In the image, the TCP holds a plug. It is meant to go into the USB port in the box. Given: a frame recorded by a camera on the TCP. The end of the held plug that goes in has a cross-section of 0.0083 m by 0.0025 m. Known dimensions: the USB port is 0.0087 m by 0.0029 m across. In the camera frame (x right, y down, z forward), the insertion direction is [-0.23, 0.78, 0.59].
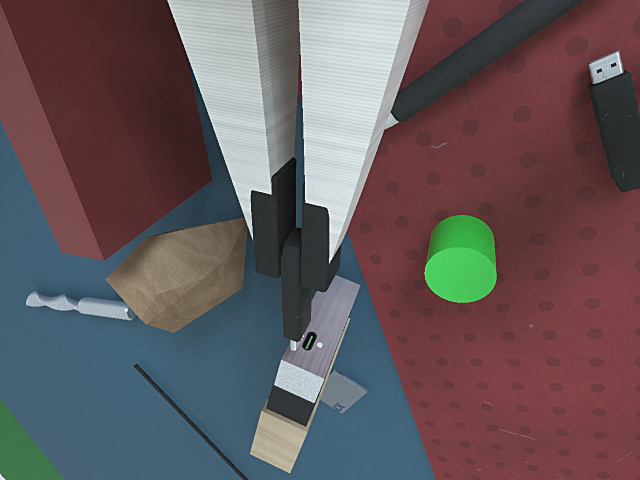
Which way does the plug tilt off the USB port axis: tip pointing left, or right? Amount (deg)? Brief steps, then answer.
Tip at [297, 341]
30 mm back along its center line: [297, 279]
If it were straight, that would be at [317, 277]
The difference has a component of 17.7 px left
At about 3.42 px/mm, that's 17.7 / 3.42 = 5.2 mm
Its back end leans asin(5.2 / 30) = 10° that way, so its tip points right
Final answer: 10° right
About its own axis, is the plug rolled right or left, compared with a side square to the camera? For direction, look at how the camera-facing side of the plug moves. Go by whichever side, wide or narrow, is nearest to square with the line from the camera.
Left
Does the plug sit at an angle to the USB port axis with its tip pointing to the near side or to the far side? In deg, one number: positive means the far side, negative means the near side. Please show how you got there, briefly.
Tip at [297, 341]
30 mm back along its center line: [297, 279]
If it were straight, that would be at [317, 277]
The difference has a component of 6.7 px to the near side
At about 2.3 px/mm, that's 6.7 / 2.3 = 2.9 mm
Its back end leans asin(2.9 / 30) = 6° that way, so its tip points to the far side
Final answer: 6
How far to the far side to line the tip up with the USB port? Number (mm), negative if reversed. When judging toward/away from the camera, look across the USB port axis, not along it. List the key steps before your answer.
Tip at [297, 341], USB port at [309, 340]
Gap along the axis ≈ 15.6 mm
Pushed straight in, it lands at [288, 368]
Its miss has a component of 32.4 px to the near side
Scale that way ≈ 2.18 px/mm
Offset = 32.4 / 2.18 = 14.9 mm
Final answer: 14.9
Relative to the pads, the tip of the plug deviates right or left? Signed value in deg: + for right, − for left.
-1
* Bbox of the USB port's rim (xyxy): [303, 332, 315, 349]
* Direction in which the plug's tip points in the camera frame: [-0.04, 0.76, 0.65]
